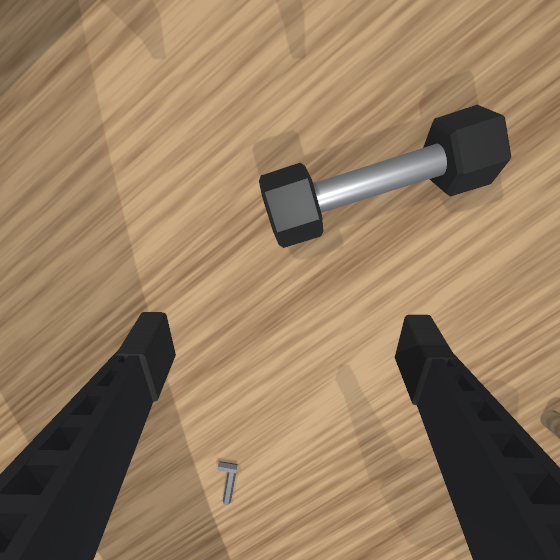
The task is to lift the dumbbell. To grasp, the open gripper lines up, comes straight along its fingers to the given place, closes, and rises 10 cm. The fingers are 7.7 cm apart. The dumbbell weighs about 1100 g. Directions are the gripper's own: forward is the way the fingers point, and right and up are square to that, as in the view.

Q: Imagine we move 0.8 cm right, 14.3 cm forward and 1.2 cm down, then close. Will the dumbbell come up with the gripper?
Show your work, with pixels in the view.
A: Open fingertips: (243, 217) and (348, 217)
Their height above the table: 5.1 cm
Way in: clear.
The fingers overlap it by 0.3 cm from their tips.
They meet a corner or a slope.
That's too steep for friction to hold.
Answer: No

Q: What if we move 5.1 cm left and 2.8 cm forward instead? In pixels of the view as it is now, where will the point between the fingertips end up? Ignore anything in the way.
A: (161, 289)

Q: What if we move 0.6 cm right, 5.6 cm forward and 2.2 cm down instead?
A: (296, 295)

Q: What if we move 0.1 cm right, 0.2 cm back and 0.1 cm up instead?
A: (286, 338)

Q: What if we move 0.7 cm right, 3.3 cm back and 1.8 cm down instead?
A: (308, 463)

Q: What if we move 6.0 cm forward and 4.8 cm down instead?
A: (284, 328)

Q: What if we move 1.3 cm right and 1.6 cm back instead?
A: (328, 372)

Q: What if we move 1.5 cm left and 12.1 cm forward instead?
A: (262, 211)

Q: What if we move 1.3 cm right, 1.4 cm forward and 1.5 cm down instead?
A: (317, 341)
